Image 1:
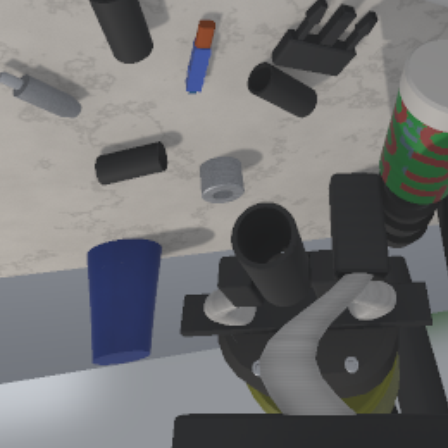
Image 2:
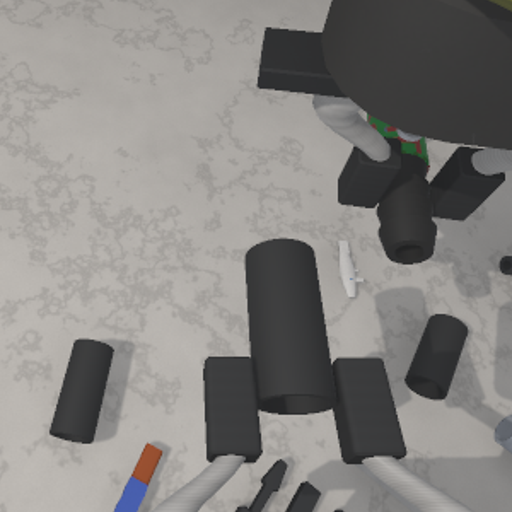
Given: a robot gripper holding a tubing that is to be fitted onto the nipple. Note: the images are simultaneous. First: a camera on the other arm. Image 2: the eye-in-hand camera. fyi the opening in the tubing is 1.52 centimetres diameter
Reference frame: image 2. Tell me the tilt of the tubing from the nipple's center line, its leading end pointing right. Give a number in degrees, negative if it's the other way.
-8

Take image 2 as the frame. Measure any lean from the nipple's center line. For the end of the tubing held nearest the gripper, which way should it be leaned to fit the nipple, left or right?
left

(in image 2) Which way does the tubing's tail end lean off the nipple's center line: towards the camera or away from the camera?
Away

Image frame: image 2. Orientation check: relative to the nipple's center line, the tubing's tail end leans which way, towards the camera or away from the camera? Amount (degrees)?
Away, 4°
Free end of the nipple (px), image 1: (393, 225)
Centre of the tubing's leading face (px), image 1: (263, 234)
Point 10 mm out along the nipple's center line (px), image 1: (387, 240)
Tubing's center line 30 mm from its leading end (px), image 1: (280, 267)
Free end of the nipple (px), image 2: (409, 252)
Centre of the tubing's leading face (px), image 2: (279, 256)
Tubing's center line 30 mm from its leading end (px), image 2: (290, 365)
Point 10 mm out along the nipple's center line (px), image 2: (413, 284)
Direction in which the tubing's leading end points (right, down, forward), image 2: [0.04, -0.83, 0.55]
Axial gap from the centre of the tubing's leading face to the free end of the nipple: 7 mm
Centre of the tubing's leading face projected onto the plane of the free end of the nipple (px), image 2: (280, 234)
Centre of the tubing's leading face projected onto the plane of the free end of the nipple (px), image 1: (263, 223)
